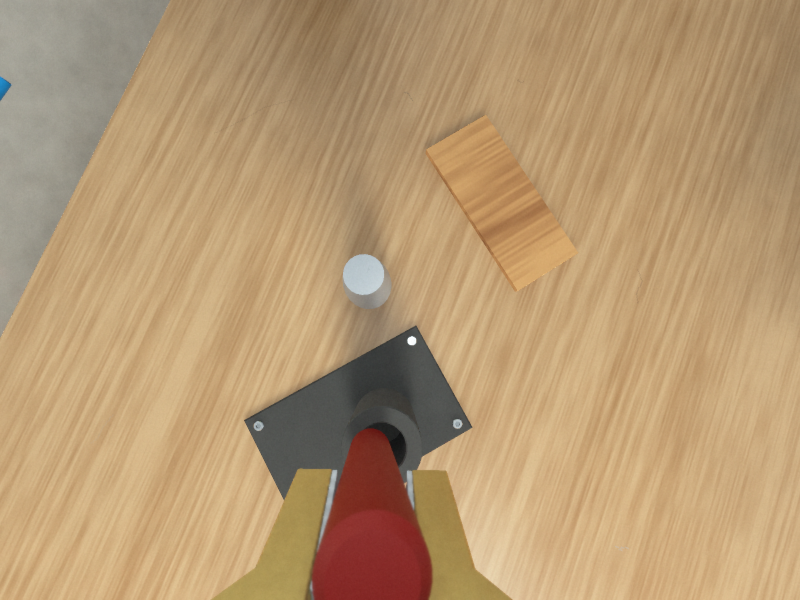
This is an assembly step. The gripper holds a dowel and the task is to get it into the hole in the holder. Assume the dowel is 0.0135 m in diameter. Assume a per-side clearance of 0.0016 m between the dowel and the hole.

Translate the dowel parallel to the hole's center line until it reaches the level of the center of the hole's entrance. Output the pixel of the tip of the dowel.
(370, 447)

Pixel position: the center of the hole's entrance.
(381, 448)

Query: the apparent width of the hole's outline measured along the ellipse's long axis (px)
50 px

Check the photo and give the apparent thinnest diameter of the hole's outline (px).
48 px

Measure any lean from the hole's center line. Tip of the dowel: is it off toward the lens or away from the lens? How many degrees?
Away from the lens, 8°

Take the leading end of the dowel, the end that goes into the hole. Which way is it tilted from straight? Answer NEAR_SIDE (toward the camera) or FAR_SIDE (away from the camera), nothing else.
FAR_SIDE

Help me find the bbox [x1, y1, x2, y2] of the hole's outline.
[357, 423, 405, 473]

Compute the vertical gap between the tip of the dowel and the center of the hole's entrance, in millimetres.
0.9 mm

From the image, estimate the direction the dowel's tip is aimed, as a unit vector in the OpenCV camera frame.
[-0.07, 0.22, 0.97]

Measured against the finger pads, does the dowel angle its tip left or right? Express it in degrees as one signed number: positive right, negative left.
-3

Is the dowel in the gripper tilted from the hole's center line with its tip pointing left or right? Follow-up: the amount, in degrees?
Left, 2°

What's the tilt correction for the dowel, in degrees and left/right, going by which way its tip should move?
2° right
